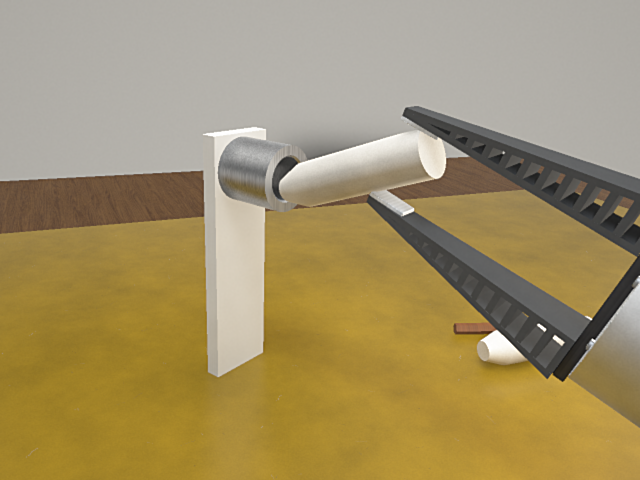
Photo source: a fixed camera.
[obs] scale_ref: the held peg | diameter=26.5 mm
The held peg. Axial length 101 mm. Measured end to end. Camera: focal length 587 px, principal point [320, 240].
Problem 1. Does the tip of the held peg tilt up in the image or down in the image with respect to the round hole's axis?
down
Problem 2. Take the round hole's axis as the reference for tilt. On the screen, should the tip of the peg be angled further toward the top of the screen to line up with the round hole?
Yes
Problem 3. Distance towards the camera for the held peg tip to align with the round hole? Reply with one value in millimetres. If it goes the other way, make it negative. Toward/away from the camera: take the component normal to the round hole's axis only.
-3.0
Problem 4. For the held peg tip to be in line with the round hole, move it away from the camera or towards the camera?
away
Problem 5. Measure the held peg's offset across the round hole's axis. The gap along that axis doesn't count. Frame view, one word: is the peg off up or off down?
down
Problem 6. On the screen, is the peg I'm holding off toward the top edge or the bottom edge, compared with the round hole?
bottom
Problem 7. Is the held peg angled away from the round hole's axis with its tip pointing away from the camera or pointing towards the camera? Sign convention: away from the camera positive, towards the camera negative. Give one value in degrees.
7
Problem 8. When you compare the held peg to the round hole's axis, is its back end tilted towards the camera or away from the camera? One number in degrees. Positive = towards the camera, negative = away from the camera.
7
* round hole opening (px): [287, 179]
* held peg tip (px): [287, 189]
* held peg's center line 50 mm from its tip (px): [352, 172]
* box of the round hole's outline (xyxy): [273, 157, 301, 200]
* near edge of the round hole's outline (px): [273, 175]
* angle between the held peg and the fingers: 41 degrees
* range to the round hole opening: 36.5 cm
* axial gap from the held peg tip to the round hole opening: 4.1 mm
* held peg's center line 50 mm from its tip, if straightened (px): [355, 206]
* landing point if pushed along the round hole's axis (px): [282, 188]
